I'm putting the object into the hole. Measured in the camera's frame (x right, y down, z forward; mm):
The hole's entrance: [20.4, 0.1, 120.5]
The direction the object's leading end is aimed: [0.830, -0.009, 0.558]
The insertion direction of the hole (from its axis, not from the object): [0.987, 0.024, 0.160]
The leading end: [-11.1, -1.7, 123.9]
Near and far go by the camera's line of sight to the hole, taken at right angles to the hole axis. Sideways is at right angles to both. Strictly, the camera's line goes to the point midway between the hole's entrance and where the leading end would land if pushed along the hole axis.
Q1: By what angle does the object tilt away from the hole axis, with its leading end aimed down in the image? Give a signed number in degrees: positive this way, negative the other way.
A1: -1
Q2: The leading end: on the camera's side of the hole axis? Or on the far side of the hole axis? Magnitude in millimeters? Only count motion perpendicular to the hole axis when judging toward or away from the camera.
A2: Far side, 8.4 mm
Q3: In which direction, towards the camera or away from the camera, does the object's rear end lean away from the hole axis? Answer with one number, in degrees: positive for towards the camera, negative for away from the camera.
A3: 25
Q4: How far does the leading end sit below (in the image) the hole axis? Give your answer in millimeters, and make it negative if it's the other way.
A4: -1.0
